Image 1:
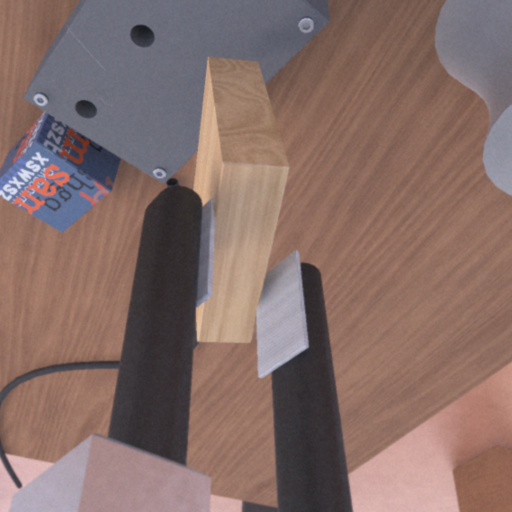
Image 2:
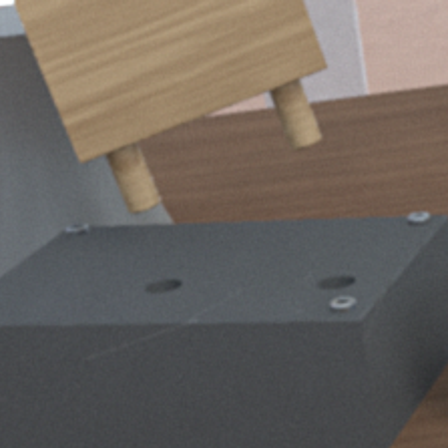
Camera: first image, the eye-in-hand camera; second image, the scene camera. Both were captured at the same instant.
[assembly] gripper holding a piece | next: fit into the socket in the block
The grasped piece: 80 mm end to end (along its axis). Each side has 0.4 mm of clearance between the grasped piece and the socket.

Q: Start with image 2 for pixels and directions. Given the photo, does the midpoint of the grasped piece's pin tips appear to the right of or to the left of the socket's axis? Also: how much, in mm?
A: 0.6 mm left
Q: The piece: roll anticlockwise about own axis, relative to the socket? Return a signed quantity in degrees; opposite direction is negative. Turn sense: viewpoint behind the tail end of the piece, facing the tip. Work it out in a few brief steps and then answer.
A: Across its tip, its midline runs from (130,214) to (321,139)
Matched to the socket, that would run from (140,202) to (316,150)
So it's rolled about 31° anticlockwise
Answer: 31
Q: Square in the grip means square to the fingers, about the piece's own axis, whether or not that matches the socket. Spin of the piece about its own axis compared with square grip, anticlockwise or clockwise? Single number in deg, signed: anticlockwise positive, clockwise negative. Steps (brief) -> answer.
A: Across its tip, its midline runs from (130,214) to (321,139)
Square in the fingers, that would run from (140,202) to (316,150)
So it's rolled about 31° anticlockwise
Answer: 31
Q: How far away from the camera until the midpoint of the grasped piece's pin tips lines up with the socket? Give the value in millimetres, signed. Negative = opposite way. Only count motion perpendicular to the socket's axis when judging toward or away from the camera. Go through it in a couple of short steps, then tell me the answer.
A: Image 2: tip at (226,176), socket at (248,284)
Image 1: tip at (218,123), socket at (112,74)
Let g be the gap along the axis, d the offset away from image 2's camera, and s the offset to the right in image 2
s ≈ -0.6 mm
In image 2 it looks 25.7 mm out along the axis: 0.95 g + 0.31 d = 25.7
In image 1 it looks 40.5 mm across the axis (right is positive): 0.98 d + 0.18 s = 40.5
Solving: g = 13.5 mm, d = 41.4 mm
Answer: -41.4
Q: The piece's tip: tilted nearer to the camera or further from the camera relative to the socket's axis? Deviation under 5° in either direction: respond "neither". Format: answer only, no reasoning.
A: Nearer
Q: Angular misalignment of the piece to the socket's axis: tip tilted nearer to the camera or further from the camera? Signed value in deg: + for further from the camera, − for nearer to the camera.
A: -6
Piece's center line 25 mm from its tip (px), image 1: (223,158)
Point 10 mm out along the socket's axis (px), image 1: (107,90)
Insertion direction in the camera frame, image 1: [0.06, -0.76, 0.65]
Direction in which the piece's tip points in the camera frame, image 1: [-0.09, -0.64, 0.77]
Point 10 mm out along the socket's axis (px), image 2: (240,240)
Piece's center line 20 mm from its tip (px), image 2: (195,95)
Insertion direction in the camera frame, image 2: [0.12, 0.90, 0.42]
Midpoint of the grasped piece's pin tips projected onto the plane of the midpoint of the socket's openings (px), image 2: (236,230)
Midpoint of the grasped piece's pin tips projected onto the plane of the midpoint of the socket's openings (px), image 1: (221,101)
